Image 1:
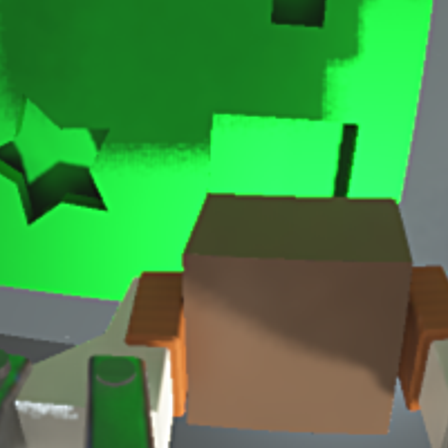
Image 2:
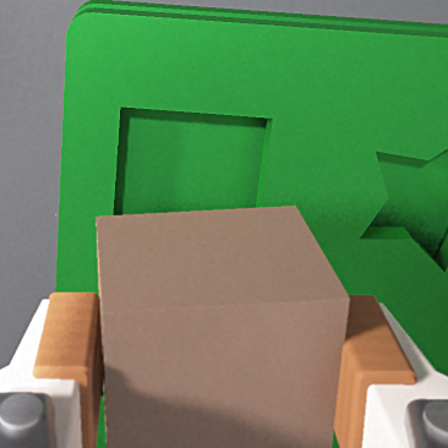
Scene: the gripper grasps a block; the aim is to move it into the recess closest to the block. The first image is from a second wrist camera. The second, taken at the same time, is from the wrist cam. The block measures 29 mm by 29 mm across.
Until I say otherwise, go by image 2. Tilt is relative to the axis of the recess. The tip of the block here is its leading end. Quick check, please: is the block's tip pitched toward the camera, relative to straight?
Yes
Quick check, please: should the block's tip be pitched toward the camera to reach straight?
No
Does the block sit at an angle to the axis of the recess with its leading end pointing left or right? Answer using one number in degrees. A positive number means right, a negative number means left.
-6
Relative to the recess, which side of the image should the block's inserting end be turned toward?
Right
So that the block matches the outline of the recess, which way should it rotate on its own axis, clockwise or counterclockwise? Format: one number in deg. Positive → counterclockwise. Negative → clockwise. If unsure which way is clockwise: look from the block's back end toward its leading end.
-5
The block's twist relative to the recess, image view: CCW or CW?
CCW
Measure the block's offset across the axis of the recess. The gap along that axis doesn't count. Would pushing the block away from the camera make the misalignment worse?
Yes
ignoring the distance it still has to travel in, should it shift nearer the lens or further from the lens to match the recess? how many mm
nearer the lens, 1.3 mm
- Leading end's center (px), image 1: (298, 278)
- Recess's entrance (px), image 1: (279, 185)
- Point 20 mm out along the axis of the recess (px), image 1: (285, 234)
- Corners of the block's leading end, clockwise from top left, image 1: (207, 191), (396, 197), (379, 353), (209, 345)
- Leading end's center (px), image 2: (194, 293)
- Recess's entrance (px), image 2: (189, 182)
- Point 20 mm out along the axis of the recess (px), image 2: (195, 231)
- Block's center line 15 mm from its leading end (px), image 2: (214, 367)
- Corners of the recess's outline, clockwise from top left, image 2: (120, 106), (272, 118), (254, 253), (111, 241)
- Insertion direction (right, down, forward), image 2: [0.05, -0.29, 0.96]
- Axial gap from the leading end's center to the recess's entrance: 36.5 mm
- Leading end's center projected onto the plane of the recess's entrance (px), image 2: (183, 188)
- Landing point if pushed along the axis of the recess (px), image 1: (285, 179)
